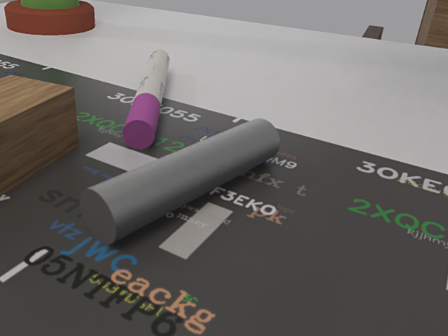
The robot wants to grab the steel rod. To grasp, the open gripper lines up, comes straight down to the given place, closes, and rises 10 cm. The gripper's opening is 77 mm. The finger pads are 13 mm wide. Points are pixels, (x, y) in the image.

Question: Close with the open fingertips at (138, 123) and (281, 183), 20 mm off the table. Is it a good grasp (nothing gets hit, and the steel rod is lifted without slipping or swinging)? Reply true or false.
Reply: false
